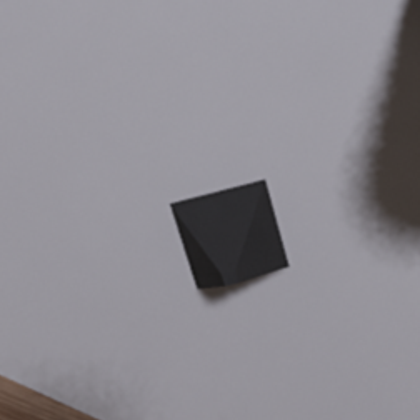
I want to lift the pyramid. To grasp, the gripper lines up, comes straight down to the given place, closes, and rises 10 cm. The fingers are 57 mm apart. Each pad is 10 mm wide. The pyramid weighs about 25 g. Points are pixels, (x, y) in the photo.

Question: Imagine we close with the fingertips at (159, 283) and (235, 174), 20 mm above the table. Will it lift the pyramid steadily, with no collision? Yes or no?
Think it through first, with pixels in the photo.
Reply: Way in: clear.
The fingers overlap it by 7 mm from their tips.
They meet a corner or a slope.
That's too steep for friction to hold.
Answer: No
